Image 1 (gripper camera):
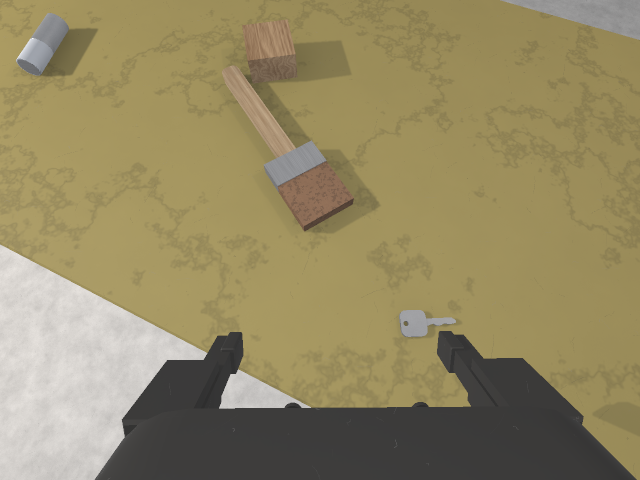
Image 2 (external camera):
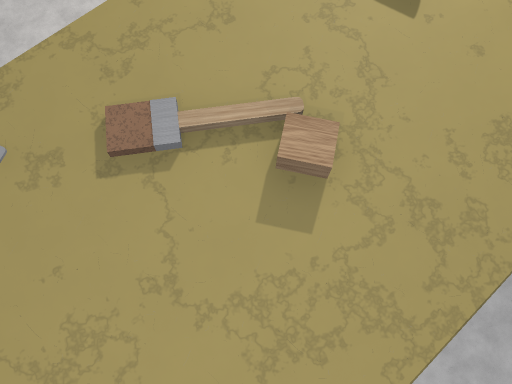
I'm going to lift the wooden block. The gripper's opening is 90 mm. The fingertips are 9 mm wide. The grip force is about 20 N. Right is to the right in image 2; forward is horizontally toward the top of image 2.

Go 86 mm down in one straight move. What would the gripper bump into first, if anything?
Nothing
